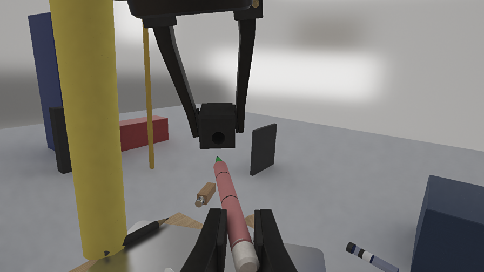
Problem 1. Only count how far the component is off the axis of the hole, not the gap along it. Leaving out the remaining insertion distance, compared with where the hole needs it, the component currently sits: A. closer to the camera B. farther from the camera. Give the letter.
B

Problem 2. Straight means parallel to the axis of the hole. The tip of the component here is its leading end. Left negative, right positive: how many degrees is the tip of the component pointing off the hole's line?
-6°

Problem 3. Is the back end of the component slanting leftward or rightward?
It slants rightward.
